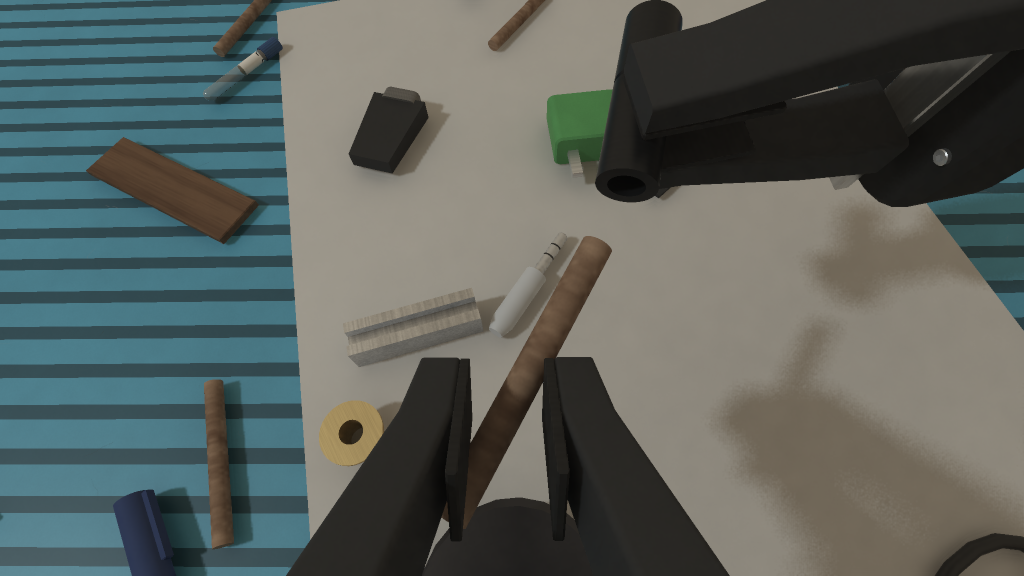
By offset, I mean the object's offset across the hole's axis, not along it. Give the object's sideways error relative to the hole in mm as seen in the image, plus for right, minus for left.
-4.9 mm
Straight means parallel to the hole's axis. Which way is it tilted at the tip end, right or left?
right
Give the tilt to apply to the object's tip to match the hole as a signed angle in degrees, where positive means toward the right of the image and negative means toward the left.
-17°
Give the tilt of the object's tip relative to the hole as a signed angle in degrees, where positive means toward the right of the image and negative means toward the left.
+17°
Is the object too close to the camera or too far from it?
Too far
